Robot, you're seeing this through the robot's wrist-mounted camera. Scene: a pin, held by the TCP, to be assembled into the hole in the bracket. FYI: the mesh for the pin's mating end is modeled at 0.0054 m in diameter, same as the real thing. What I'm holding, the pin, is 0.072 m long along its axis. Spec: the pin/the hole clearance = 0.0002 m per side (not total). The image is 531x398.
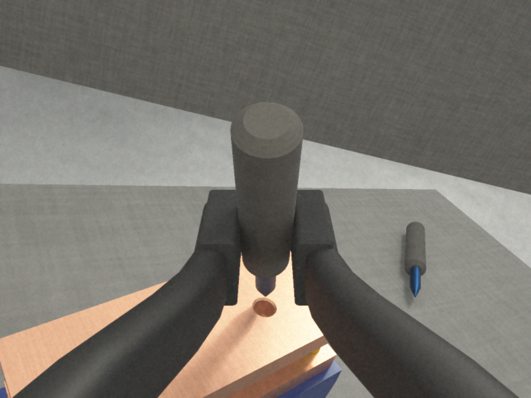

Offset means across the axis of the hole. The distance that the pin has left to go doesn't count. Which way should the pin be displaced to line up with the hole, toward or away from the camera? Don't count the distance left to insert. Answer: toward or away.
toward
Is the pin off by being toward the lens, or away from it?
Away from the lens, 3 mm.
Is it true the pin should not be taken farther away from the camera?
Yes
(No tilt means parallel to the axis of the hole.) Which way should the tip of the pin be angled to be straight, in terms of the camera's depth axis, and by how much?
Toward the camera, 23°
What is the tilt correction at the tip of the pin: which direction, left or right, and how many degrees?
Left, 6°
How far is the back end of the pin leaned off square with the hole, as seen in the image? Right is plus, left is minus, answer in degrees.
-6°
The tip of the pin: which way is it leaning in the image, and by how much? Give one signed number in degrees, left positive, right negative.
-6°
